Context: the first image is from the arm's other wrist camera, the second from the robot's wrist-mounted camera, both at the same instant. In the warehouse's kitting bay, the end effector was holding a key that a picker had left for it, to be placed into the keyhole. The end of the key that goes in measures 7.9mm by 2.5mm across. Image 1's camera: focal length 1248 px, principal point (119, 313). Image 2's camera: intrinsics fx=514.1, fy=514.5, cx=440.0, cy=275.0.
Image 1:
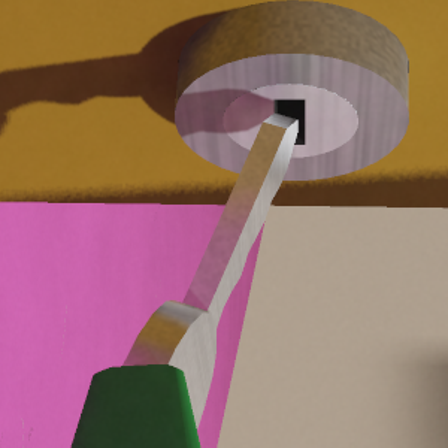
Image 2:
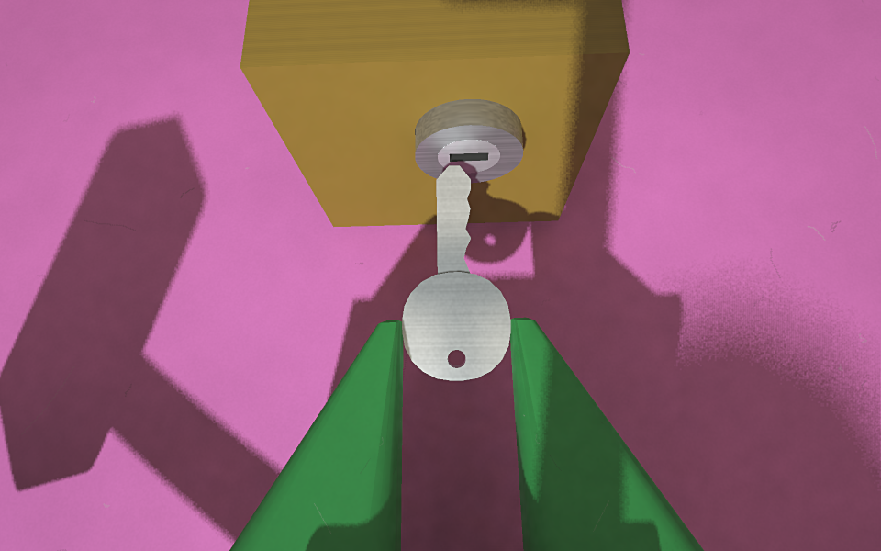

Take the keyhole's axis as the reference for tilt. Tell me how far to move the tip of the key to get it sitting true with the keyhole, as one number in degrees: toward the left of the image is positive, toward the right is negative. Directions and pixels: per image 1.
18°

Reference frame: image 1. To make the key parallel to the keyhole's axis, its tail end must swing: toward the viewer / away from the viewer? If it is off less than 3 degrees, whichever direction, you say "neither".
neither

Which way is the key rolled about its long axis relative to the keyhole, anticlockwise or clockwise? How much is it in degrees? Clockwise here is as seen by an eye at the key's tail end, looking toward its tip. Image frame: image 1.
0 degrees

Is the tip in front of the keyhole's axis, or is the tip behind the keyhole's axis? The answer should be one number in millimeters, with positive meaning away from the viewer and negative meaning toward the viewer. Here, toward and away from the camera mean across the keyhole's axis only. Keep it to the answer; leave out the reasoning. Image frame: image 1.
-3.3

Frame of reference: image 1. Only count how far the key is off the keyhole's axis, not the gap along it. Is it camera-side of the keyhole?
Yes.

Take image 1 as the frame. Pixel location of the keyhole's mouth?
(290, 122)

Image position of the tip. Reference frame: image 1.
(286, 122)

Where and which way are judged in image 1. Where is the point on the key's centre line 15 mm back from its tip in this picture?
(231, 247)

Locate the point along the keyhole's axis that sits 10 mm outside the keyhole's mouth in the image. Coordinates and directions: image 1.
(286, 207)

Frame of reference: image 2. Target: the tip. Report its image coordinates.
(454, 166)

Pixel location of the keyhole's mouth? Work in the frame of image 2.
(468, 157)

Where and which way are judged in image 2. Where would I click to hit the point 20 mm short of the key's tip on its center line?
(455, 257)

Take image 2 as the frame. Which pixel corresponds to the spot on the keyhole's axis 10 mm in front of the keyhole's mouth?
(470, 197)

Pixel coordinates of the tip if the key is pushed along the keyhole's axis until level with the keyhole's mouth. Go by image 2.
(453, 158)

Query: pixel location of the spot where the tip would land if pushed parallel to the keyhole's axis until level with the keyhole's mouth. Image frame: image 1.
(286, 104)

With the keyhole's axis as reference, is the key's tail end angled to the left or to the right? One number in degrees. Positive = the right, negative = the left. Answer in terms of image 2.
-1

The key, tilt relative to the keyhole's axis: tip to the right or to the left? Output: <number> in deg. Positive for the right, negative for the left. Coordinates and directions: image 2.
1
